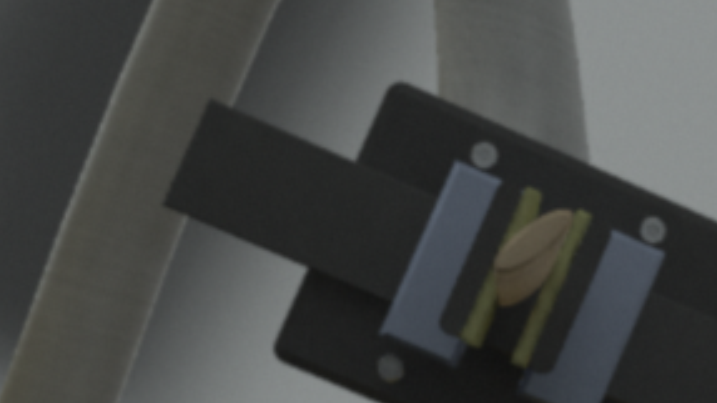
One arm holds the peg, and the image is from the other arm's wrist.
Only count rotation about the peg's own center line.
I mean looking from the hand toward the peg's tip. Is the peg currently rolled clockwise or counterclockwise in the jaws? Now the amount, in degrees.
Counterclockwise, 29°

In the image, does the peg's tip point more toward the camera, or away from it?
Toward

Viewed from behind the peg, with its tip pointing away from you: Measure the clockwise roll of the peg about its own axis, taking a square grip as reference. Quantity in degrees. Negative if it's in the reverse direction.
-29
